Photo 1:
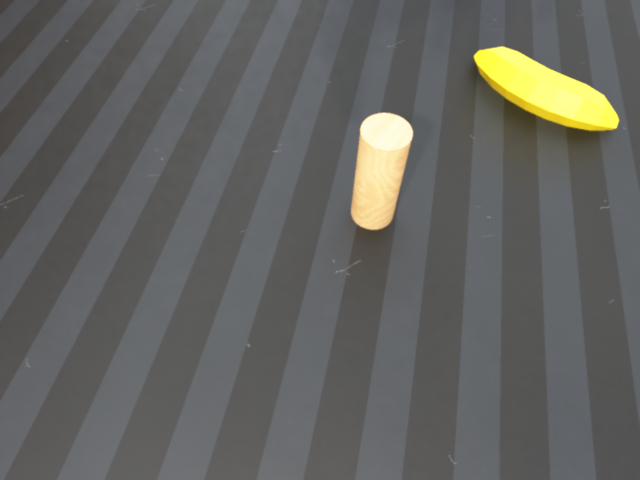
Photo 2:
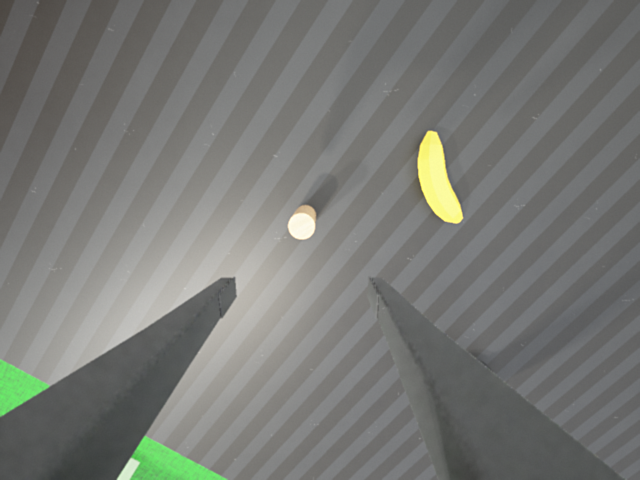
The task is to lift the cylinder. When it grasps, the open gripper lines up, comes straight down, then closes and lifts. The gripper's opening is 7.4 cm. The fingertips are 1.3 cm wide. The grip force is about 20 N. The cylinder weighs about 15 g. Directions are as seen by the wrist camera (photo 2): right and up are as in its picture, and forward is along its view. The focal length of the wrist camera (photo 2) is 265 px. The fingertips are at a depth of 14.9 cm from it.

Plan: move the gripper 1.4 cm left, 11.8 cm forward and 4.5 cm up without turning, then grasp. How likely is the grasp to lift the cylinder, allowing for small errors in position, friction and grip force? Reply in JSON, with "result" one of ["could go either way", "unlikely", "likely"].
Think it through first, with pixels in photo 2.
Open fingertips: [259, 220] and [333, 220]
Their height above the table: 2.5 cm
Way in: clear.
The fingers overlap it by 3.5 cm from their tips.
Width at the pads: 2.2 cm
Once gripped, the pads press on it head-on.
Weight: about 15 g
Center of mass: [303, 220], 0.2 cm horizontally from the middle of where it's gripped
The pads can hold that.
Answer: {"result": "likely"}

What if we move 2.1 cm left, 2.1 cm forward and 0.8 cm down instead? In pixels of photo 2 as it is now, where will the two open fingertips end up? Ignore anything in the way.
[214, 293] and [329, 293]

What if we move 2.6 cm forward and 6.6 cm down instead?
[248, 379] and [360, 379]

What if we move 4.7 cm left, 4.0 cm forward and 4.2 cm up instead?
[187, 217] and [291, 217]

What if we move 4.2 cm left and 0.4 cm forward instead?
[165, 285] and [293, 285]

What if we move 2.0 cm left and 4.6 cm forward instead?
[229, 275] and [329, 275]

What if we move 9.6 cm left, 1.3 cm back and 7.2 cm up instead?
[40, 151] and [184, 151]

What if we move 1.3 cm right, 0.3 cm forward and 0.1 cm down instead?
[261, 287] and [390, 287]

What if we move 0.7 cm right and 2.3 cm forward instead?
[257, 280] and [372, 280]
